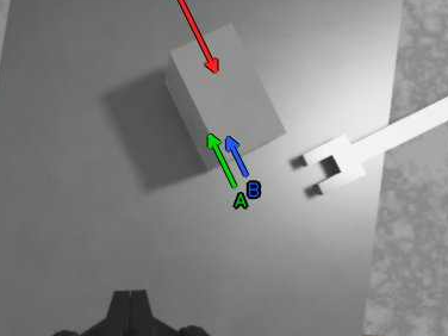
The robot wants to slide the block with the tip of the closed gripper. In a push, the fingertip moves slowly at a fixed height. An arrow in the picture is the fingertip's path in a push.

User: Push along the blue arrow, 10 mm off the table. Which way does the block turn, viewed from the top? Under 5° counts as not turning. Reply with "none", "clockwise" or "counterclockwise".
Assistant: none
